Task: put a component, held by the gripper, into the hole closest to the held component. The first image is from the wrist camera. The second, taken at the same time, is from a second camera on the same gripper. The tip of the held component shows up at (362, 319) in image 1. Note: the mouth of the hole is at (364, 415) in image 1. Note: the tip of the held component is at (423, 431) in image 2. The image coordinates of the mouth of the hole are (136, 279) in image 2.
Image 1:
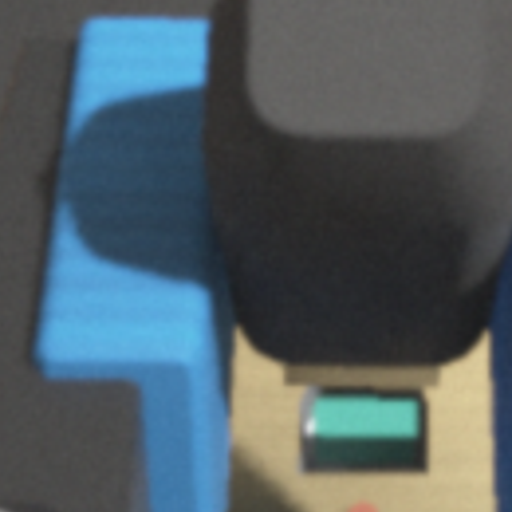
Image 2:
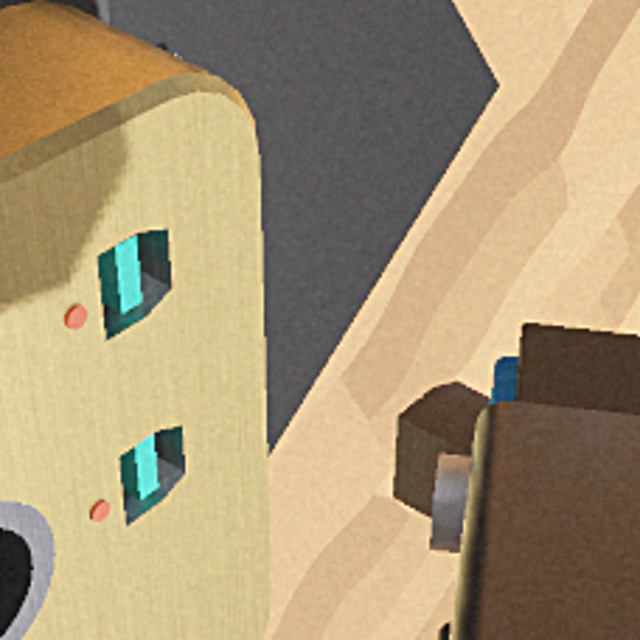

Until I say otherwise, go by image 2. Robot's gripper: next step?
It's lined up and straight, so guide it straight in.
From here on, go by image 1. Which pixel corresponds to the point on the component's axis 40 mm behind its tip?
(366, 83)
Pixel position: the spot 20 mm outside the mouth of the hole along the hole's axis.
(363, 351)
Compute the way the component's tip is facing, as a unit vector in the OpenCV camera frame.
[-0.03, 0.25, 0.97]
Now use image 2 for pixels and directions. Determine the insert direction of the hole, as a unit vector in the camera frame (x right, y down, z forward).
[-0.85, -0.45, 0.29]
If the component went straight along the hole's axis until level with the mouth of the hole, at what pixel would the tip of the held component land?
(136, 278)
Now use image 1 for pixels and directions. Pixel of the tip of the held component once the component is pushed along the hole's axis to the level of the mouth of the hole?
(364, 414)
